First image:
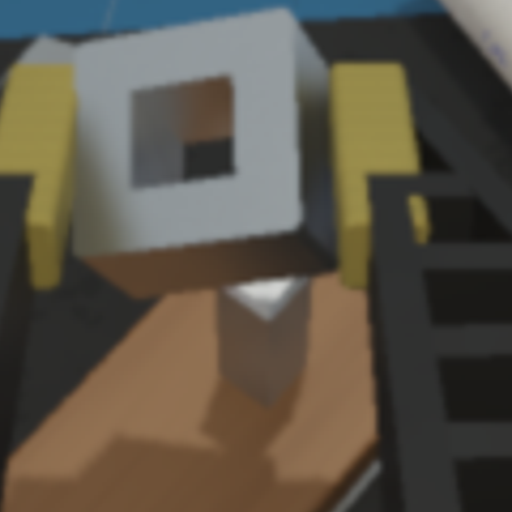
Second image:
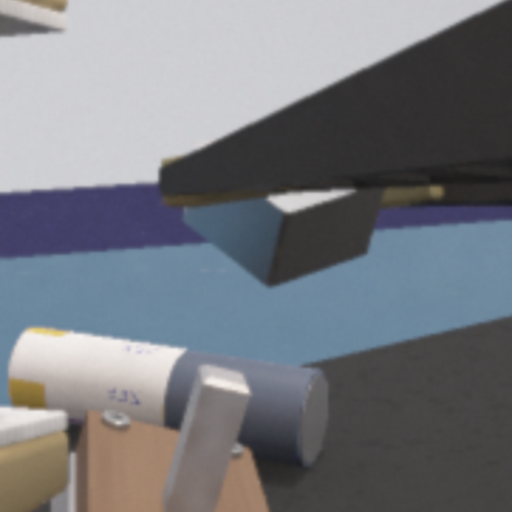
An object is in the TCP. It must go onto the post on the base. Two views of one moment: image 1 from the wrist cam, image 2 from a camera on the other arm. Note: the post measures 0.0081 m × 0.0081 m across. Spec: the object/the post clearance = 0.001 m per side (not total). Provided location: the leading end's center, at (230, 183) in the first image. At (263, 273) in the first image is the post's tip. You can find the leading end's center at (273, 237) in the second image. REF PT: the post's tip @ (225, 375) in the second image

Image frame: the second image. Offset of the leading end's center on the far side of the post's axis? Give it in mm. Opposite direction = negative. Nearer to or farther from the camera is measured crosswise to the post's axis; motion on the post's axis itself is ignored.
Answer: -5
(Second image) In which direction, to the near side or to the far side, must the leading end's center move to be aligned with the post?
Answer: Far side
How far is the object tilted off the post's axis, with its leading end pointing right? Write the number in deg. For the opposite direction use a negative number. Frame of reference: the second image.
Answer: 3
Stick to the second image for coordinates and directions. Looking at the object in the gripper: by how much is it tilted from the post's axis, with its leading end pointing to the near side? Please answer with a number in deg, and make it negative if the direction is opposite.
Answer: -21
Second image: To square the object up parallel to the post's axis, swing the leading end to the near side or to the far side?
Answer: Near side
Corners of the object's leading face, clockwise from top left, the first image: (129, 100), (331, 67), (341, 274), (129, 300)
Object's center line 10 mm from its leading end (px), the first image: (196, 147)
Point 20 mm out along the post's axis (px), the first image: (264, 179)
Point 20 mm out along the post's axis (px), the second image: (258, 264)
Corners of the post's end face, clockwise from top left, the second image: (206, 364), (241, 373), (245, 385), (209, 376)
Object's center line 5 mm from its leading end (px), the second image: (279, 211)
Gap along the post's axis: 26 mm
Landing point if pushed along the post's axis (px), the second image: (229, 386)
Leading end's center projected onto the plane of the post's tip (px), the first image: (234, 306)
